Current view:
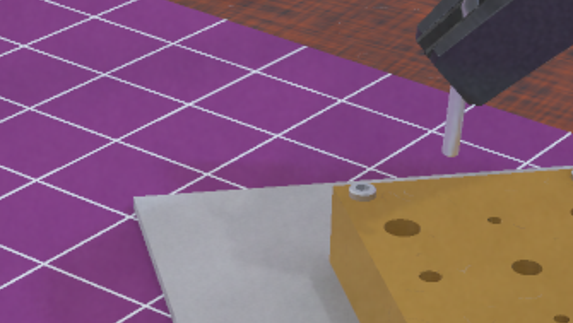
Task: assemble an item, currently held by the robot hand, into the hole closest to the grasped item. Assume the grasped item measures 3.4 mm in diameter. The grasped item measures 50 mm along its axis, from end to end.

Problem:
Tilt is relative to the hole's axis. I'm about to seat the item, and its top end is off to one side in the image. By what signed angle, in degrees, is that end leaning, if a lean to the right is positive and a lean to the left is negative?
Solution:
3°

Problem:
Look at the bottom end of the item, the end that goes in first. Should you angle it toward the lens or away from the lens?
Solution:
toward

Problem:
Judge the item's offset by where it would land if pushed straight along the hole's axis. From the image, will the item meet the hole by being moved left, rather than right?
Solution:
Yes

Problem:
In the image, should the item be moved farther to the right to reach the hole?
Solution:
No

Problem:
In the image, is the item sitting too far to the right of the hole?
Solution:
Yes
